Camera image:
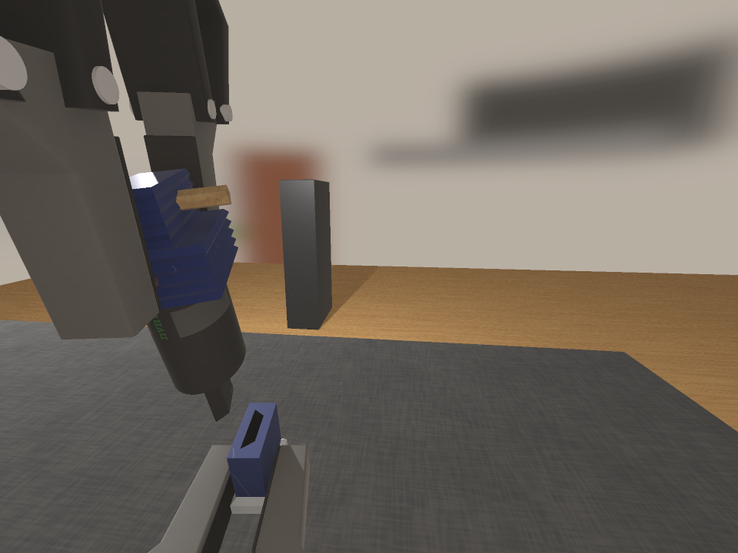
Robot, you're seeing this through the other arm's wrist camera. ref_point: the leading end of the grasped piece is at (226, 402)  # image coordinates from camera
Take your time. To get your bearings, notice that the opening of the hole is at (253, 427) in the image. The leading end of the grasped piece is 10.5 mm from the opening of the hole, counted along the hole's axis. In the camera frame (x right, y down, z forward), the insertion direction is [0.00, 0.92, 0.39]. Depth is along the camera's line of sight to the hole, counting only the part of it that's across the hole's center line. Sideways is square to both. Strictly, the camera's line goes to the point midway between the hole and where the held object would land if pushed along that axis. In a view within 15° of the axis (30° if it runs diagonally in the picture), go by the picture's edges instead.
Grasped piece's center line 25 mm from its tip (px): (201, 334)
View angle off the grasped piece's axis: 48°
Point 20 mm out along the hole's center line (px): (244, 377)
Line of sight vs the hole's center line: 43°
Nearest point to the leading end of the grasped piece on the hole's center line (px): (249, 402)
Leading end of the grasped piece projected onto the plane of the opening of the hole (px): (231, 427)
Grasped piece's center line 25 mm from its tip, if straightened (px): (210, 331)

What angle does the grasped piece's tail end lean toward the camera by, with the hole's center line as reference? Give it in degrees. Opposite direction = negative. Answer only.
1

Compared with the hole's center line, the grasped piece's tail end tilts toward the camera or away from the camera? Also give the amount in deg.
1° toward

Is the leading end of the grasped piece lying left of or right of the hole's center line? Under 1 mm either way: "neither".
Left

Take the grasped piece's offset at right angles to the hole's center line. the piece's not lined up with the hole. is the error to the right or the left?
to the left

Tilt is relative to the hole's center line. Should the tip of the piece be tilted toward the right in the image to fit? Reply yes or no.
no

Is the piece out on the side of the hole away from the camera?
Yes

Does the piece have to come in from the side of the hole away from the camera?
Yes

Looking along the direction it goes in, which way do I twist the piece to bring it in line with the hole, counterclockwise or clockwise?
Twist it 12° clockwise.

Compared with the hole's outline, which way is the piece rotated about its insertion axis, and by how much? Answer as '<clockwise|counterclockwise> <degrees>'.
counterclockwise 12
